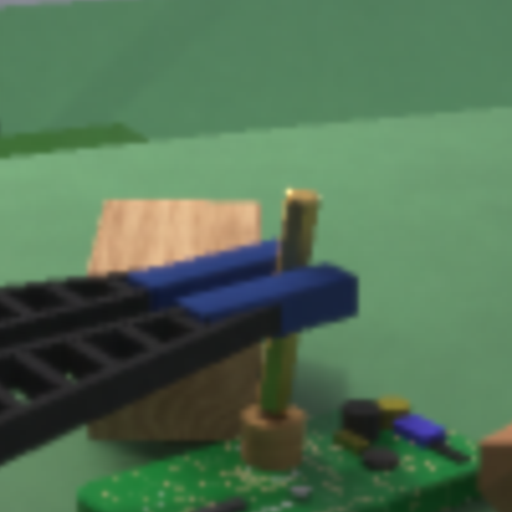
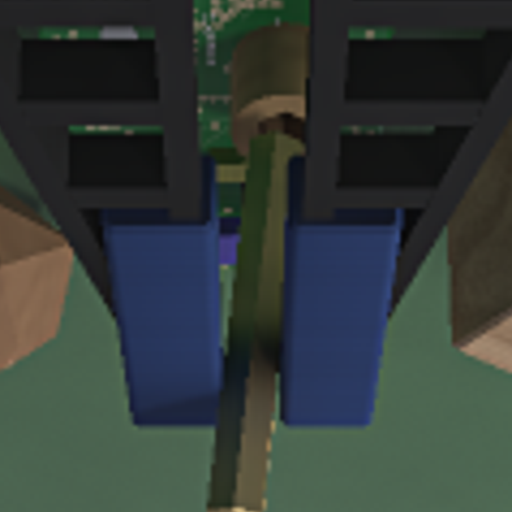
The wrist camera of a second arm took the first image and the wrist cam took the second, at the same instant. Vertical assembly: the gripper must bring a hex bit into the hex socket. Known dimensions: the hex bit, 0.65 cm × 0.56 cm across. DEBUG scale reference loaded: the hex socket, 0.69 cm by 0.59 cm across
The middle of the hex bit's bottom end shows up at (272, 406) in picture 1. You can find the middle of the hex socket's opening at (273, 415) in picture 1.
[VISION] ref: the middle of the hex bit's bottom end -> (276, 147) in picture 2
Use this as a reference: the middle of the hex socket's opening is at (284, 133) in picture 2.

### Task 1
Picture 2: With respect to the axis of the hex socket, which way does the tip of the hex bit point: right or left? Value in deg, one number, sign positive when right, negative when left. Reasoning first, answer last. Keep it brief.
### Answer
Tip at (276, 147)
30 mm back along its center line: (246, 409)
If it were straight, that would be at (277, 403)
The difference has a component of 31.3 px left
At about 9.71 px/mm, that's 31.3 / 9.71 = 3.2 mm
Its back end leans asin(3.2 / 30) = 6° that way, so its tip points right
Final answer: 6
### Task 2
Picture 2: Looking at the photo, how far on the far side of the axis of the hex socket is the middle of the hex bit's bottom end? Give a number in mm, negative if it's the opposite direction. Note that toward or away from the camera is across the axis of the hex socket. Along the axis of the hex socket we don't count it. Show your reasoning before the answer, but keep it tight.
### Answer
Picture 2: tip at (276, 147), hex socket at (284, 133)
Picture 1: tip at (272, 406), hex socket at (273, 415)
Let g be the gap along the axis, d the offset away from picture 2's camera, and s the offset to the right in picture 2
s ≈ -0.9 mm
In picture 2 it looks 1.3 mm out along the axis: 0.78 g + 0.62 d = 1.3
In picture 1 it looks -0.2 mm across the axis (right is positive): 0.79 d - 0.62 s = -0.2
Solving: g = 2.4 mm, d = -1.0 mm
Final answer: -1.0
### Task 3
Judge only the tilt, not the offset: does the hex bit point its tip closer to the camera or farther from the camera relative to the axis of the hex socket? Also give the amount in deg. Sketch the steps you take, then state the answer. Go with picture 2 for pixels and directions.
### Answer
Tip at (276, 147)
30 mm back along its center line: (246, 409)
If it were straight, that would be at (277, 403)
The difference has a component of 7.2 px farther from the camera
At about 4.94 px/mm, that's 7.2 / 4.94 = 1.5 mm
Its back end leans asin(1.5 / 30) = 3° that way, so its tip points closer to the camera
Final answer: closer, 3 degrees
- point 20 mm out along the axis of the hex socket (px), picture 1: (275, 315)
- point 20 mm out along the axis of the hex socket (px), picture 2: (285, 299)
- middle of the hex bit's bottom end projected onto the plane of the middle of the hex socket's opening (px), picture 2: (276, 127)
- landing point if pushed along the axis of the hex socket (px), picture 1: (272, 418)
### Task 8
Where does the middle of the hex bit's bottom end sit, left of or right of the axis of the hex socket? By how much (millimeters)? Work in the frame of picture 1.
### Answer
left, 0.2 mm
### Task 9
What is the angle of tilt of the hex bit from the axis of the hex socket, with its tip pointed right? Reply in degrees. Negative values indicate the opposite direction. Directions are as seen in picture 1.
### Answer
-6
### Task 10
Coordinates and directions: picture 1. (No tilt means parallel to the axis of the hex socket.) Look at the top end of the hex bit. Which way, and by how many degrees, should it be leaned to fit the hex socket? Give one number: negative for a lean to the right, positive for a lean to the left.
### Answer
+6°
